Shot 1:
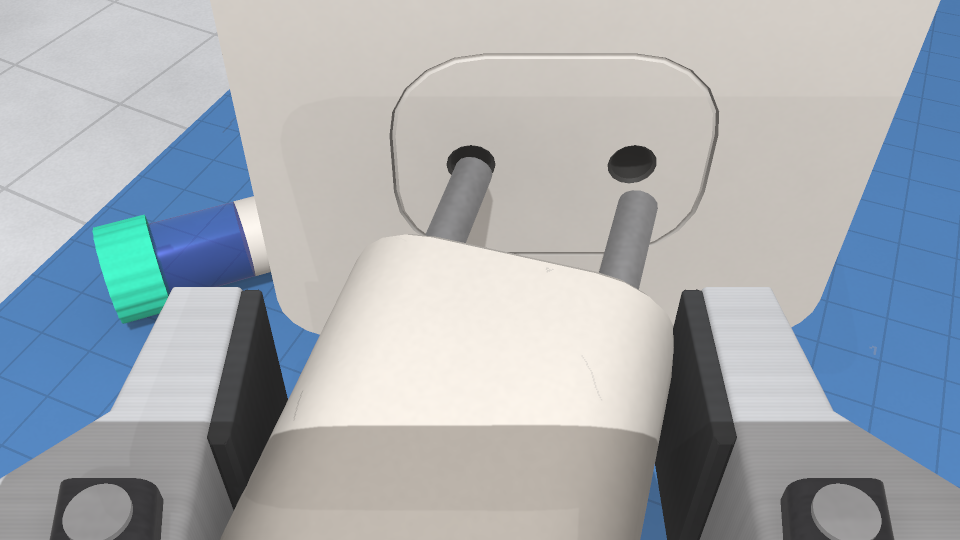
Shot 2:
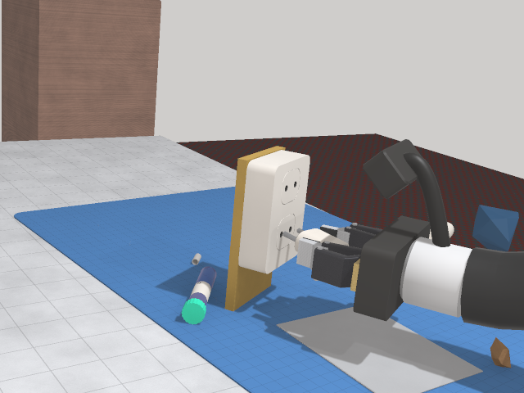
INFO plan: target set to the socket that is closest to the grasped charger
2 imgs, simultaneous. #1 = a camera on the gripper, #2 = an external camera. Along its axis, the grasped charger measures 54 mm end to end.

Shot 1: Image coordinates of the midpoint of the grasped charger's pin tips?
(555, 184)
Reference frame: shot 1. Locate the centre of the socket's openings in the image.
(551, 164)
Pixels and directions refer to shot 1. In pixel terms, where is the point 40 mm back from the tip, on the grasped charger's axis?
(449, 501)
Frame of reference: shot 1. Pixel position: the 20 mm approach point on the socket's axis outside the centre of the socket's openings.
(563, 288)
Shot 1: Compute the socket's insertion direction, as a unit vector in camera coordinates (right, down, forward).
[0.00, -0.72, 0.70]
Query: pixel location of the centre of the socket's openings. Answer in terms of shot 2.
(285, 231)
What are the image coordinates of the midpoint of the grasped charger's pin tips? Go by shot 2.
(291, 231)
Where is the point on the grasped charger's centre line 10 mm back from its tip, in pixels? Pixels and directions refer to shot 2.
(299, 235)
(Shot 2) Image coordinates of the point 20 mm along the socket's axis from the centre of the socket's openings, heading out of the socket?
(306, 236)
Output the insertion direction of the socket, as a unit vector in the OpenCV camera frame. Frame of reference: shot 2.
[-0.89, -0.20, 0.42]
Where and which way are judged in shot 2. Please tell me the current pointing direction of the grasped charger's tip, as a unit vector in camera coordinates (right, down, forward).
[-0.71, -0.34, 0.62]
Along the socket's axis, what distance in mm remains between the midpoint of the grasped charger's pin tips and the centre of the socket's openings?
5 mm
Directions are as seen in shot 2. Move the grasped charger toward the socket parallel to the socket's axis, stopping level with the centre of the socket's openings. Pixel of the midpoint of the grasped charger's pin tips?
(286, 230)
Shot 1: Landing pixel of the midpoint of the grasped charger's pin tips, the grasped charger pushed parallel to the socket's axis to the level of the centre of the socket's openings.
(552, 157)
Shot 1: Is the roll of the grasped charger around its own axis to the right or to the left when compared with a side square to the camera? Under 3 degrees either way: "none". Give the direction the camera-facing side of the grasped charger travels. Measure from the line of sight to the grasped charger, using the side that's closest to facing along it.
left
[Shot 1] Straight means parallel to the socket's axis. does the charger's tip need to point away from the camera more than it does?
yes
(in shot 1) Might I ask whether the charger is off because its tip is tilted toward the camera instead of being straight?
Yes
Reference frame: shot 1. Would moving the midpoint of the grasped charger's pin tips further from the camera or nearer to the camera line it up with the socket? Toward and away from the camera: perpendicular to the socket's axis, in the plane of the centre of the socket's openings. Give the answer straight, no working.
further
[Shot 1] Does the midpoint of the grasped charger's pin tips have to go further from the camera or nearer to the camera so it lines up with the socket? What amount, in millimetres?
further, 1 mm
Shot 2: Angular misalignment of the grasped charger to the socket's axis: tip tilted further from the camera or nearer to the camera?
further
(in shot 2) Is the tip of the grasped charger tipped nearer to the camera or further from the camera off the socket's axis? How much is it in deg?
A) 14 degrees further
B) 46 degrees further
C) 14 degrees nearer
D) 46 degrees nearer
A
